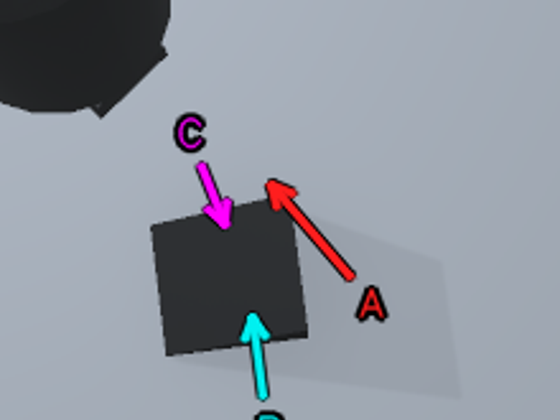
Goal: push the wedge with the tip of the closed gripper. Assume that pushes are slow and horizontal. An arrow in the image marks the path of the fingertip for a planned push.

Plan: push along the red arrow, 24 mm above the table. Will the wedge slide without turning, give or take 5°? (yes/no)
no
